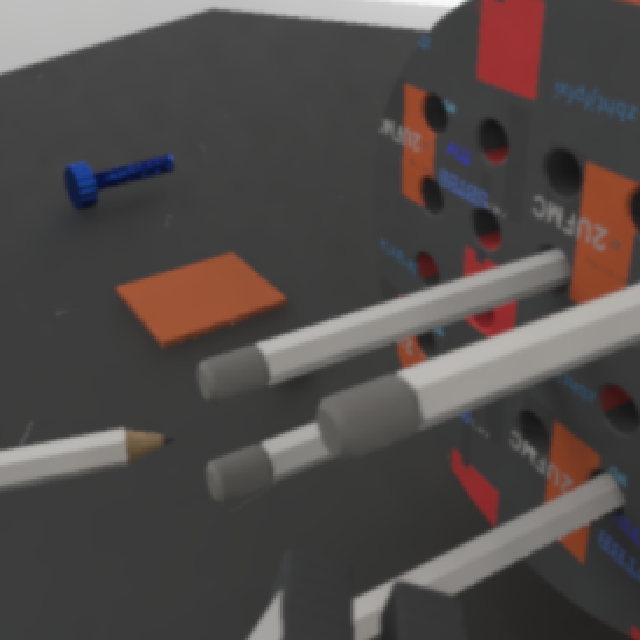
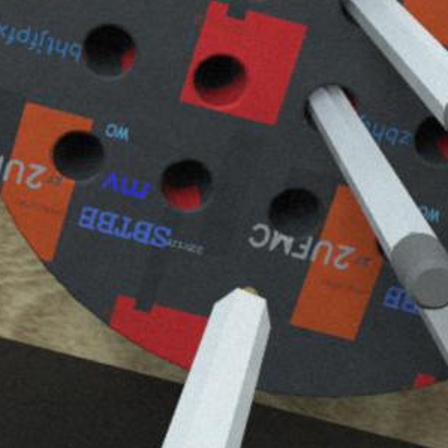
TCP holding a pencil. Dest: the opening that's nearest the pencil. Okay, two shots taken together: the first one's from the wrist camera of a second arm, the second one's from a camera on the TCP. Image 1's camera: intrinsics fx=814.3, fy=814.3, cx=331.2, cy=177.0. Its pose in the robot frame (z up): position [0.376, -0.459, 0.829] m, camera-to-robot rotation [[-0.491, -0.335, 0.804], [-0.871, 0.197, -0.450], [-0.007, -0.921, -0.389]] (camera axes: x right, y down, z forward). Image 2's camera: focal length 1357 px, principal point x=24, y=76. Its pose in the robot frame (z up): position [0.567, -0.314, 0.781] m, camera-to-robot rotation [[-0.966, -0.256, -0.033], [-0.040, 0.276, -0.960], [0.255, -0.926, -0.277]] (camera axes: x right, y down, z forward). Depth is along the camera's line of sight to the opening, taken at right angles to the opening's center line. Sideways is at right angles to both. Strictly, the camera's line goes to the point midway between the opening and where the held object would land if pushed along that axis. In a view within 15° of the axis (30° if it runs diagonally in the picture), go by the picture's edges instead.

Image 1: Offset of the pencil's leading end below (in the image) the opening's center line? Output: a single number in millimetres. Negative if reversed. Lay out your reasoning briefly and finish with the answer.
Leading end at x=174, y=437, opening at x=479, y=309
Gap along the axis ≈ 84.9 mm
Pushed straight in, it lands at x=473, y=331
Its miss has a component of 18.6 px toward the bottom of the picture
Scale that way ≈ 3.81 px/mm
Offset = 18.6 / 3.81 = 4.9 mm
So: +4.9
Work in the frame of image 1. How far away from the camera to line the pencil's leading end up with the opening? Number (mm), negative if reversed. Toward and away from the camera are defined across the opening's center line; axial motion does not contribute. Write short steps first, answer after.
Image 1: leading end at x=174, y=437, opening at x=479, y=309
Image 2: leading end at x=250, y=288, opening at x=220, y=81
Let g be the gap along the axis, d the offset away from image 1's camera, and s the offset downward in image 1
s ≈ 4.9 mm
In image 1 it looks 73.8 mm out along the axis: 0.83 g + 0.56 d - 0.01 s = 73.8
In image 2 it looks -5.9 mm across the axis (right is positive): -1.0 d + 0.08 s = -5.9
Solving: g = 84.7 mm, d = 6.3 mm
So: -6.3
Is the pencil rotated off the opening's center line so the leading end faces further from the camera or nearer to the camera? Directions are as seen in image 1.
nearer
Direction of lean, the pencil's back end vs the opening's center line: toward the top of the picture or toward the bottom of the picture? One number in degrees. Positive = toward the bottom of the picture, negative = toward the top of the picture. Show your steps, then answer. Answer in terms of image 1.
Leading end at x=174, y=437
30 mm back along its center line: x=33, y=465
If it were straight, that would be at x=35, y=486
The difference has a component of 21.6 px toward the top of the picture
At about 4.87 px/mm, that's 21.6 / 4.87 = 4.4 mm
Its back end leans asin(4.4 / 30) = 8° that way, so its leading end points toward the bottom of the picture
So: -8
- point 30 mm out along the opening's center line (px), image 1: x=384, y=342
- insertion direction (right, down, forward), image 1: [0.87, -0.20, 0.45]
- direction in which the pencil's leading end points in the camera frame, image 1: [0.96, -0.12, 0.25]
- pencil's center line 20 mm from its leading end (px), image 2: x=234, y=342
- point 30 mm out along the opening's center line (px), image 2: x=236, y=127
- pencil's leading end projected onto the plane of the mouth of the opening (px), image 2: x=201, y=114
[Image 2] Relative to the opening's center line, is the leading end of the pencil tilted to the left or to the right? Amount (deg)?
11° right
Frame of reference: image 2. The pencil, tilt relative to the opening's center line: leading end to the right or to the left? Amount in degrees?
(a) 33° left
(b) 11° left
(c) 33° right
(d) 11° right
d
